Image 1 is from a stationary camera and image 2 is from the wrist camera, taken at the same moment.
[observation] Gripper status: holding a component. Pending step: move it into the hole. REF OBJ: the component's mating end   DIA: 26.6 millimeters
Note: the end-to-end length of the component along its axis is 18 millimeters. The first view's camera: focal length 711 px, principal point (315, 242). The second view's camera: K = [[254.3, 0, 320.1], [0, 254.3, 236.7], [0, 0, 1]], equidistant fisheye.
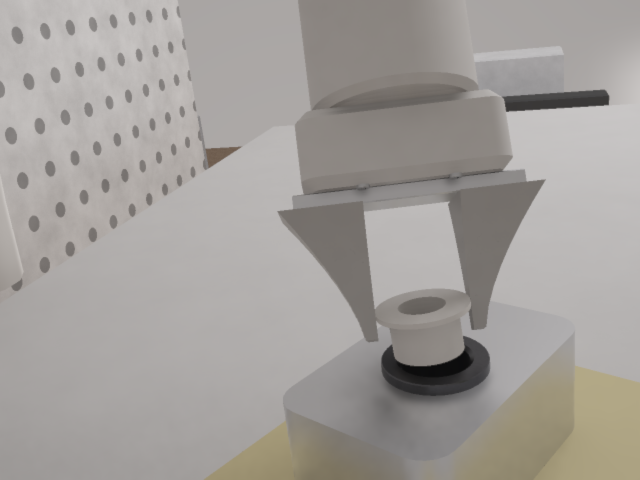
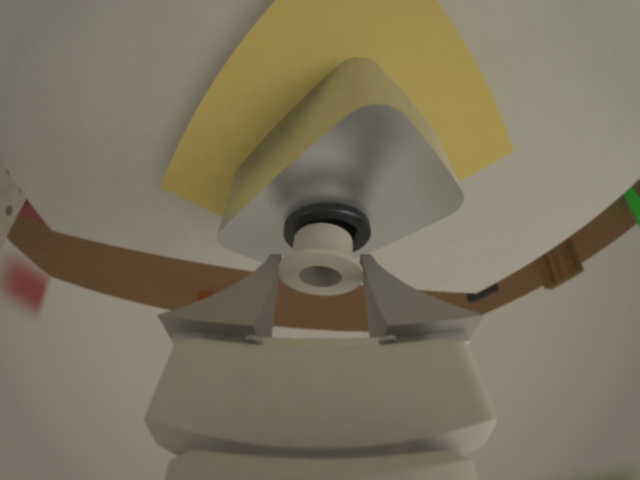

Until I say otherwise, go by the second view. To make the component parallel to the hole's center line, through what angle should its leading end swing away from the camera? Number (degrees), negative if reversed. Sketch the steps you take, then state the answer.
Leading end at (323, 242)
10 mm back along its center line: (321, 260)
If it were straight, that would be at (323, 261)
The difference has a component of 1.0 px nearer to the camera
At about 1.03 px/mm, that's 1.0 / 1.03 = 1.0 mm
Its back end leans asin(1.0 / 10) = 6° that way, so its leading end points further from the camera
Answer: -6

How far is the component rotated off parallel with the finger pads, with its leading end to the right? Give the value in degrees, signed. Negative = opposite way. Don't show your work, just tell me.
4

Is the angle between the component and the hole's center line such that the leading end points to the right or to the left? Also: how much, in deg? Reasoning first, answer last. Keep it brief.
Leading end at (323, 242)
10 mm back along its center line: (321, 260)
If it were straight, that would be at (323, 261)
The difference has a component of 1.6 px to the left
At about 2.29 px/mm, that's 1.6 / 2.29 = 0.7 mm
Its back end leans asin(0.7 / 10) = 4° that way, so its leading end points to the right
Answer: 4° right

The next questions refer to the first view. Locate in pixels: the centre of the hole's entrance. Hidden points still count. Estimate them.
(434, 357)

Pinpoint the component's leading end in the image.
(429, 350)

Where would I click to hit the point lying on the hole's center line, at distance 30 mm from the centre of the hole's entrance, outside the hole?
(429, 284)

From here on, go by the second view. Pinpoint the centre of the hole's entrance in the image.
(327, 237)

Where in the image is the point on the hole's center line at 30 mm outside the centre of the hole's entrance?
(328, 299)

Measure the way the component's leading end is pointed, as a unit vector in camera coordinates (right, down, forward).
[0.07, -0.79, 0.61]

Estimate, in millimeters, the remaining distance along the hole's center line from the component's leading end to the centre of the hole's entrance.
2.9 mm

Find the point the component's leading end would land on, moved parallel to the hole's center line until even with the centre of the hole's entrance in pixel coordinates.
(323, 236)

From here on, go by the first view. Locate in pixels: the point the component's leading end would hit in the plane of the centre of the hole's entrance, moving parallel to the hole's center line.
(429, 357)
